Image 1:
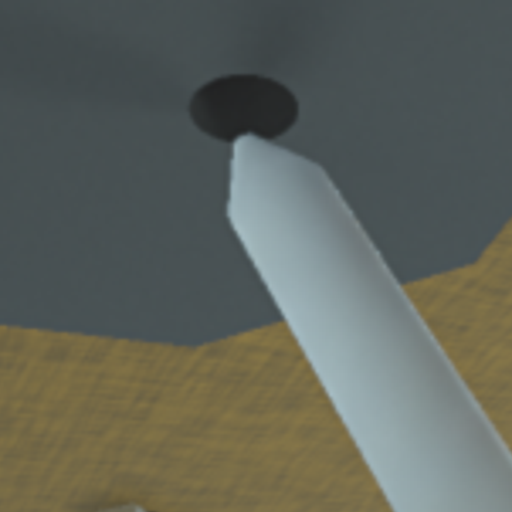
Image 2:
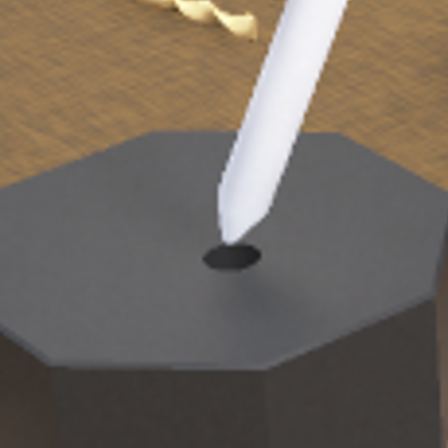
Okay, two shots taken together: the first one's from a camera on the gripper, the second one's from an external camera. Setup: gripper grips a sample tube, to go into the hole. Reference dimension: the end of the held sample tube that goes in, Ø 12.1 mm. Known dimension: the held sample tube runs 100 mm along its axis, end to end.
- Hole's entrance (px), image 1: (244, 110)
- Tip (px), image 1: (246, 144)
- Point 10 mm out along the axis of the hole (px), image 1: (243, 170)
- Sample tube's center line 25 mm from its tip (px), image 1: (327, 277)
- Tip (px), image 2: (228, 240)
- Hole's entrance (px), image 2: (232, 257)
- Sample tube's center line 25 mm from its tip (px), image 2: (262, 149)
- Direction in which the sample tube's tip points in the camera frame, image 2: [-0.31, 0.71, 0.63]
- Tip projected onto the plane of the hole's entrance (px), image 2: (230, 259)
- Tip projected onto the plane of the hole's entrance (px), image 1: (246, 115)
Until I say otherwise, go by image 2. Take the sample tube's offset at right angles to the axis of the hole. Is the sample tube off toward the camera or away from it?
toward
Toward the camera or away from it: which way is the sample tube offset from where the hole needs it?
Toward
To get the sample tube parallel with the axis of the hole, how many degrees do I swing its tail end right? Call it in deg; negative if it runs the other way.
-22
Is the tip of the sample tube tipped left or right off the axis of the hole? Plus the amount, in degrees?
22° left
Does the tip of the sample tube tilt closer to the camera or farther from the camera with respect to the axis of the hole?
Farther
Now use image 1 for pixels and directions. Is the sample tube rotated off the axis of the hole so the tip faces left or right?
Left
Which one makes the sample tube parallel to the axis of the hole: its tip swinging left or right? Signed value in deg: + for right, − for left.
21
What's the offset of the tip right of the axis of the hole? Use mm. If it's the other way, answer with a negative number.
0.2
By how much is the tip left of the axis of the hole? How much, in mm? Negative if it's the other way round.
-0.2
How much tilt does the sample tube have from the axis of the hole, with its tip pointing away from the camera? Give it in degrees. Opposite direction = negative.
9
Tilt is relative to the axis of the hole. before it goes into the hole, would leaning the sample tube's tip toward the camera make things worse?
no
